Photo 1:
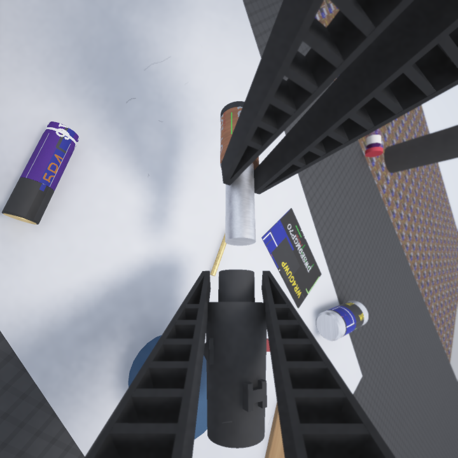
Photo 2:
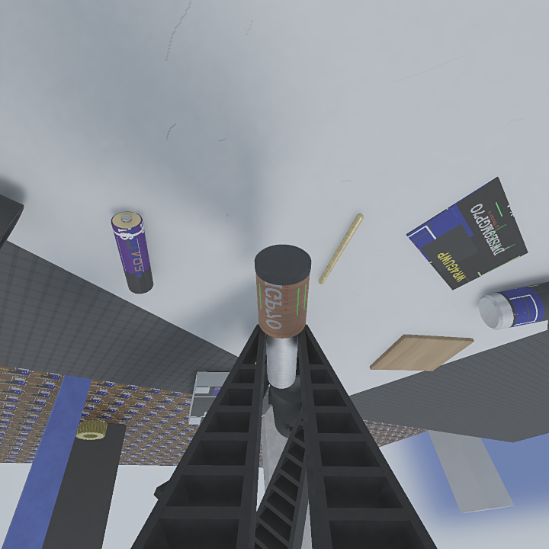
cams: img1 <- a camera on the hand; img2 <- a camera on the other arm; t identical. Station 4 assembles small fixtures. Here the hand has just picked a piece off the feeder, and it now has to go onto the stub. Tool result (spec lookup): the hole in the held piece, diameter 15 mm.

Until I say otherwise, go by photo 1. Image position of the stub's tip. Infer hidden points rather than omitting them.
(240, 241)

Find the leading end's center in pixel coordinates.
(236, 271)

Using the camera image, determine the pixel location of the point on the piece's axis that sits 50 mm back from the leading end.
(236, 383)

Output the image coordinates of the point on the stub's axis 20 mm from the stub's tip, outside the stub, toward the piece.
(241, 286)

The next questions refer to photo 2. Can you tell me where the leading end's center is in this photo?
(295, 363)

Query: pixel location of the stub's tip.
(281, 375)

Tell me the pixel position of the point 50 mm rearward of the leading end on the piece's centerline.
(292, 407)

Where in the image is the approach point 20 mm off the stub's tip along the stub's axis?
(281, 397)

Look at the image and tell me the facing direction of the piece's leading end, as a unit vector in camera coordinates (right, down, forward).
[0.00, -0.76, -0.65]

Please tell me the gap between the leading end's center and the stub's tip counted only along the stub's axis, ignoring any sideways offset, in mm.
10.9 mm

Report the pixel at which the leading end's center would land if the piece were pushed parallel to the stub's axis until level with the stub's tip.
(296, 351)

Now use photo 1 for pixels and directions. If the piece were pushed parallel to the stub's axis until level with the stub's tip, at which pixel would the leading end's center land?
(236, 250)

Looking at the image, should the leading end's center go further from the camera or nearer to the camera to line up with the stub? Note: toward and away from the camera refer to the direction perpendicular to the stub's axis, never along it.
nearer

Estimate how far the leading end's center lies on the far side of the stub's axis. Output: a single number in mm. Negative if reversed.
16.9

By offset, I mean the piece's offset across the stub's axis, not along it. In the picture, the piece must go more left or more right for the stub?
More right

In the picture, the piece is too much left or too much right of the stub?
Too much left

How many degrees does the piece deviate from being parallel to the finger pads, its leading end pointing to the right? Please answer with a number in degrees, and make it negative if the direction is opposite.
1

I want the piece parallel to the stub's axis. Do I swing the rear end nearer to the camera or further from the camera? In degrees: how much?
nearer, 1°

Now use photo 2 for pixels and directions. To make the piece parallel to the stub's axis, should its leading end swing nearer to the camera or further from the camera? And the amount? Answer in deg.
further, 1°

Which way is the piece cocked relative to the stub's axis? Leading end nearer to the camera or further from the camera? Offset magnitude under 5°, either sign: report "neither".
neither
